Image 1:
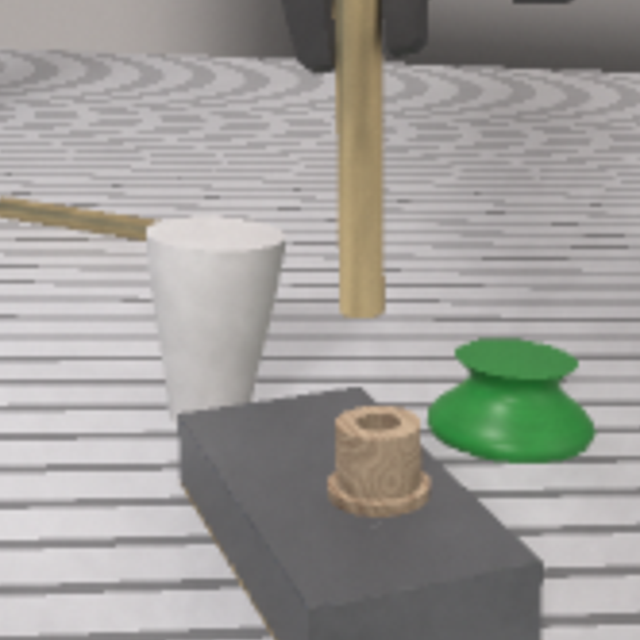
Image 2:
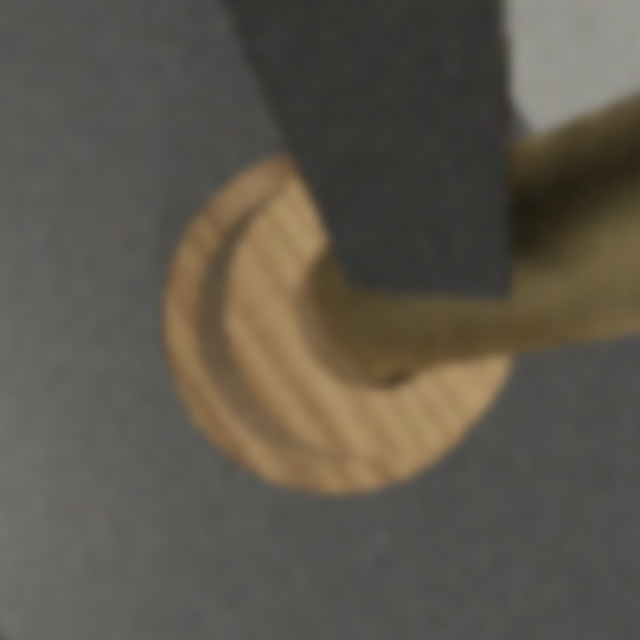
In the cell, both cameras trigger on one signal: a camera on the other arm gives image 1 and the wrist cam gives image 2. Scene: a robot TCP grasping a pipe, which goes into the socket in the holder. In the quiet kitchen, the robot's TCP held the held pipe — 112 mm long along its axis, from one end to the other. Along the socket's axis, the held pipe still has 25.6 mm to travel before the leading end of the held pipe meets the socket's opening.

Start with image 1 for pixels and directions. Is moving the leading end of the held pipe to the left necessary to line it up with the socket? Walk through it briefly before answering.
Tip at (362, 310), socket at (378, 422)
Gap along the axis ≈ 25.6 mm
Pushed straight in, it lands at (363, 420)
Its miss has a component of 14.8 px to the left
Scale that way ≈ 4.55 px/mm
Offset = 14.8 / 4.55 = 3.3 mm
Answer: No

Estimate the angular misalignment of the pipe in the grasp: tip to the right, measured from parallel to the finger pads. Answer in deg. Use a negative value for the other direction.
-14
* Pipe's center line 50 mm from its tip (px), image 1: (359, 82)
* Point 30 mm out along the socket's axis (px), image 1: (377, 292)
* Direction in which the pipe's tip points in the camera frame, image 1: [0.01, 0.97, 0.24]
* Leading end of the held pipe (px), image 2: (395, 289)
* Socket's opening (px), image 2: (373, 310)
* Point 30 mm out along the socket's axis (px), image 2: (468, 284)
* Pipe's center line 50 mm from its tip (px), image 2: (598, 228)
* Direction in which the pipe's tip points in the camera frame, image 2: [-0.25, -0.08, 0.96]
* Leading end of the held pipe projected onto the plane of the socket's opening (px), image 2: (321, 311)
